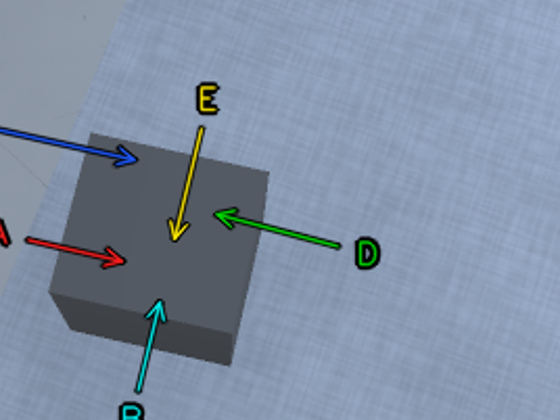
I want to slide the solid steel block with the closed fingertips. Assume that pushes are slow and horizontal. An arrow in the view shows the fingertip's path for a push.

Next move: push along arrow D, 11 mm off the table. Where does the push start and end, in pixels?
From (338, 246) to (217, 214)

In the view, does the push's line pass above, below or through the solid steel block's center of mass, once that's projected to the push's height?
Above it

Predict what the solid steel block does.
It slides, and turns counterclockwise by about 30° (seen from above).
